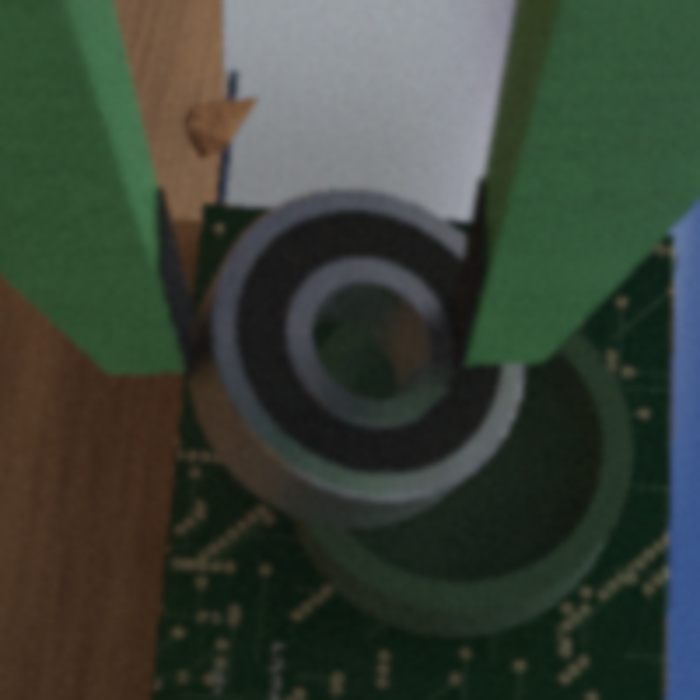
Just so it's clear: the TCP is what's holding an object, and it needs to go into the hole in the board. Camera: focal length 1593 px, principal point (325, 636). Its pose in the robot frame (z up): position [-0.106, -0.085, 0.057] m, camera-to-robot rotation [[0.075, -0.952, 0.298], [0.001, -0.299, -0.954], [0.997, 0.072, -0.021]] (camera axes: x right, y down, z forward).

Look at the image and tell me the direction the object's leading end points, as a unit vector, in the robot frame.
[0.06, -0.95, -0.29]
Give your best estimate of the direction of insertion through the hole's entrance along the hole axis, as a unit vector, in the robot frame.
[0.05, -1.00, 0.00]
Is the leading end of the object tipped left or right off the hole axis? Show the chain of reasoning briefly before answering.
Leading end at (340, 377)
10 mm back along its center line: (370, 342)
If it were straight, that would be at (341, 337)
The difference has a component of 29.2 px right
At about 9.89 px/mm, that's 29.2 / 9.89 = 3.0 mm
Its rear end leans asin(3.0 / 10) = 17° that way, so its leading end points left
Answer: left
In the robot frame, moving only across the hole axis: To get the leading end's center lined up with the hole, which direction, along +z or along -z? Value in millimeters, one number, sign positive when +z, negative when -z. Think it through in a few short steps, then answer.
Move right ≈ 13.9 mm, along [-0.04, 0.00, 1.00]
Move farther from the camera ≈ 0.3 mm, along [1.00, 0.05, 0.04]
z: 13.9 × 1.0 + 0.3 × 0.04 = 13.9 mm
Answer: 13.9
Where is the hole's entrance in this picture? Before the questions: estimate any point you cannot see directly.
(458, 443)
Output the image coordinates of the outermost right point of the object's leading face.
(484, 411)
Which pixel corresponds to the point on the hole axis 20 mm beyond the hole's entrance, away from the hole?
(474, 371)
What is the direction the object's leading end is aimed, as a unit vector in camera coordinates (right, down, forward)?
[-0.29, 0.21, 0.93]
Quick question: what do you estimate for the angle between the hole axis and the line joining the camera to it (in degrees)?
22 degrees
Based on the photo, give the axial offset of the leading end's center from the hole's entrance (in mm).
15.5 mm
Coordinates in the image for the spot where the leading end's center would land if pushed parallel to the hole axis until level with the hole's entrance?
(339, 432)
